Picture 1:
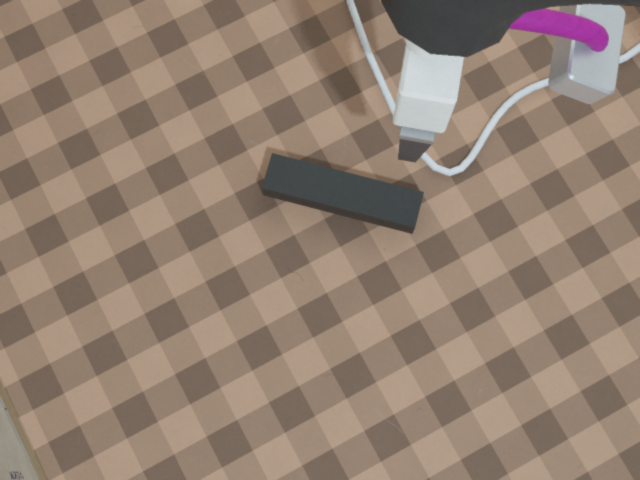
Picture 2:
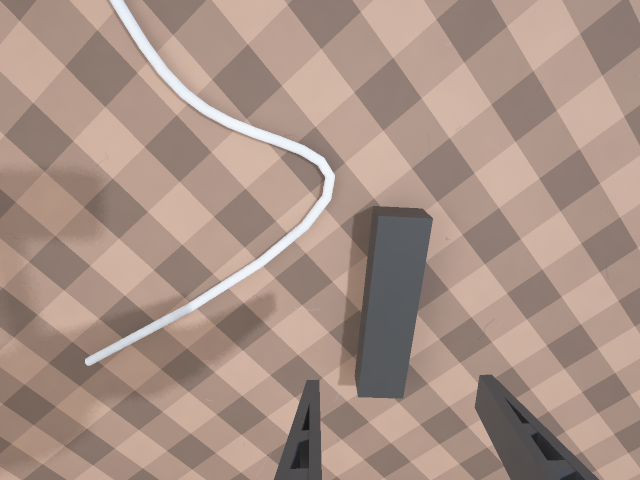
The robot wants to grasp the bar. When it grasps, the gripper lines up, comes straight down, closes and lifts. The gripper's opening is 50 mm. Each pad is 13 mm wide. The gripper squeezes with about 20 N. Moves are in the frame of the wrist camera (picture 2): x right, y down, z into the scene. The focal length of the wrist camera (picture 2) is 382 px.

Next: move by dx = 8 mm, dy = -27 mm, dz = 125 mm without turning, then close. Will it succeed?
No.
